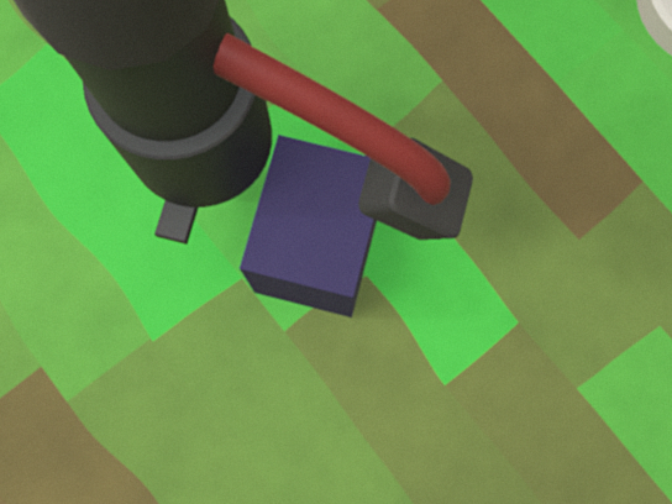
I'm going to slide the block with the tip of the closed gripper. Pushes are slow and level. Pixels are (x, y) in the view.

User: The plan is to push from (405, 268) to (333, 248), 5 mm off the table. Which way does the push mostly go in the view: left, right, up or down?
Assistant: left

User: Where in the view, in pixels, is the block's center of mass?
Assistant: (317, 231)

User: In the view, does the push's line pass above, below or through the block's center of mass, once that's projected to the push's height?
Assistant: Through it

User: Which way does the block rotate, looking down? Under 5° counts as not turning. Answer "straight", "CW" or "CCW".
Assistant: straight
